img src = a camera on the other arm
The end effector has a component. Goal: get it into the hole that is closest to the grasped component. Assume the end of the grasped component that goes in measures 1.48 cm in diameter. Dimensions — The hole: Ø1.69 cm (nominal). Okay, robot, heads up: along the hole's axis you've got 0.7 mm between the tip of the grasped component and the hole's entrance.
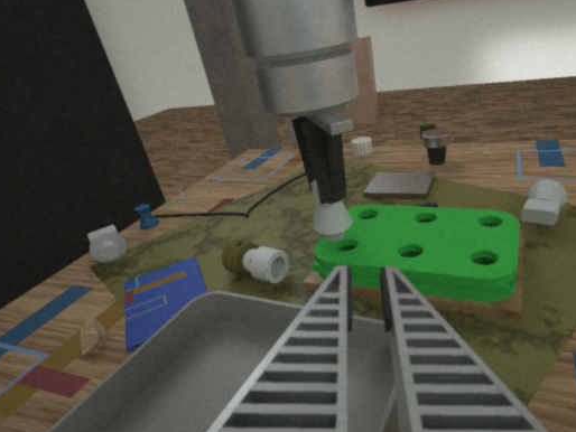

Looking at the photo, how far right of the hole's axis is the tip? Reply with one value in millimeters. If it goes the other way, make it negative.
-7

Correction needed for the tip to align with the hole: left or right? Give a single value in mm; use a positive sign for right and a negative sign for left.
7

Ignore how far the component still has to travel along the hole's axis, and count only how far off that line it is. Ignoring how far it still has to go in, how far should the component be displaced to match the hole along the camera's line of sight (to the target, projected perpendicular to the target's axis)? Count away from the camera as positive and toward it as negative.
-13 mm

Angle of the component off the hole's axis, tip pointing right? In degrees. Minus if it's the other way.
-1
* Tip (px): (334, 236)
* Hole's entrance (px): (346, 244)
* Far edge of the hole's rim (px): (345, 238)
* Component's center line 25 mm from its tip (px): (330, 208)
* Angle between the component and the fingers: 4 degrees
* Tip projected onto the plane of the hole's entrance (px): (334, 237)
